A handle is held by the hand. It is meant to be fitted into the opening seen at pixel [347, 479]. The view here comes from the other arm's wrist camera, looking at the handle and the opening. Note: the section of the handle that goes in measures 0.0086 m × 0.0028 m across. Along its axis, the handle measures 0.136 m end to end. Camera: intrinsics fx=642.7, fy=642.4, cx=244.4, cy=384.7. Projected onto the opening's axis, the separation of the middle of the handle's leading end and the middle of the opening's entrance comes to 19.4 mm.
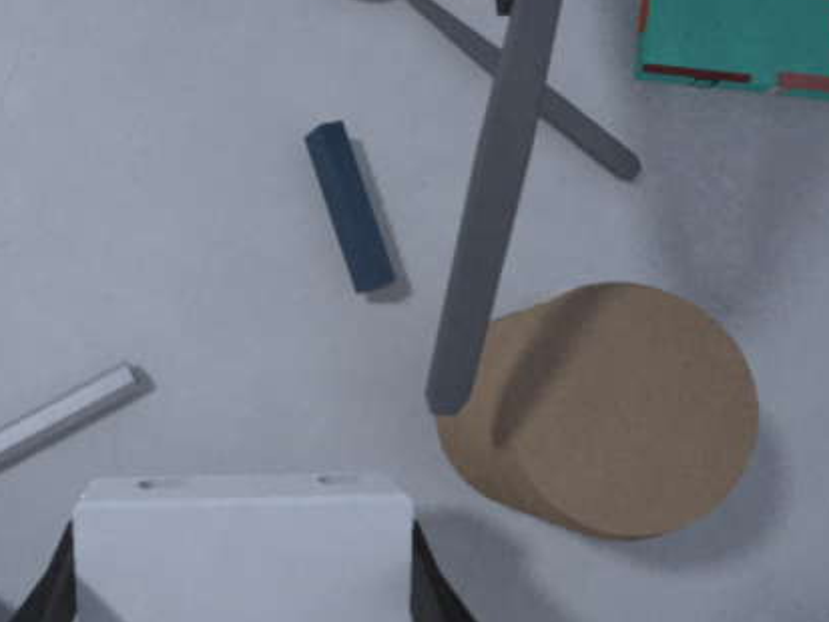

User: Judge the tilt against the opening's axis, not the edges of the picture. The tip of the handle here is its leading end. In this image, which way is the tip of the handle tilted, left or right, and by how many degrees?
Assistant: Left, 8 degrees
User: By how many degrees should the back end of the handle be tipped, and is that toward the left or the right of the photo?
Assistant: 8°, toward the left.
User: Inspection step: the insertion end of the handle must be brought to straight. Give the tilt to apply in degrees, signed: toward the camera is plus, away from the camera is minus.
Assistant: 19°
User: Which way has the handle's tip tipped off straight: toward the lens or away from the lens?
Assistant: Away from the lens, by 19°.
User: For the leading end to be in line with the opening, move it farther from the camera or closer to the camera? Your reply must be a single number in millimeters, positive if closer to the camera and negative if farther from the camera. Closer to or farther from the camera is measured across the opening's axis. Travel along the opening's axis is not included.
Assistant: -21.2
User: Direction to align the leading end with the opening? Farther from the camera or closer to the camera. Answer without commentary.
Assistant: Farther
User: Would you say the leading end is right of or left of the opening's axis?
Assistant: Right
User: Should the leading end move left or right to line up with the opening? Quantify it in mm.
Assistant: 19.1 mm left
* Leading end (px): (443, 413)
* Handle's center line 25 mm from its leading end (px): (472, 285)
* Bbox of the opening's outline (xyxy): [318, 474, 377, 484]
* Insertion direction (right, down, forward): [0.01, 0.99, 0.12]
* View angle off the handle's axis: 63 degrees
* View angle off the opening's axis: 75 degrees
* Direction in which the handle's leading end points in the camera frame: [-0.06, 0.89, 0.46]
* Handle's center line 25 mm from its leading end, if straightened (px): (446, 278)
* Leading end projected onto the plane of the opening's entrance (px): (440, 513)
